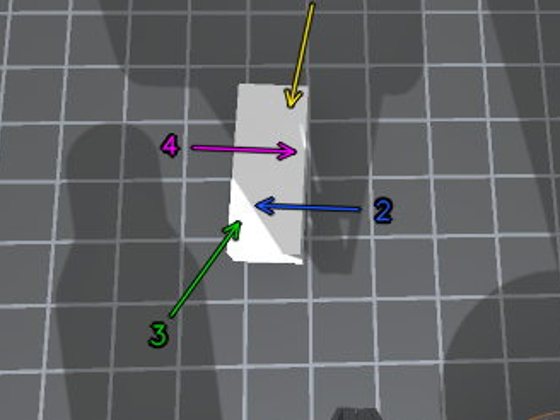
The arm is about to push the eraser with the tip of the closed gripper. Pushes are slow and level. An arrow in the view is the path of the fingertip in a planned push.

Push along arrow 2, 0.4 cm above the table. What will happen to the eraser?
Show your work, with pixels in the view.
The push goes from [358, 209] to [258, 205].
In the view, it goes mostly left.
The center of mass is at [271, 174].
The push's line passes below the center of mass.
Pushing left, below the center of mass, turns it clockwise.
Answer: It slides, and turns clockwise by about 35° (seen from above).
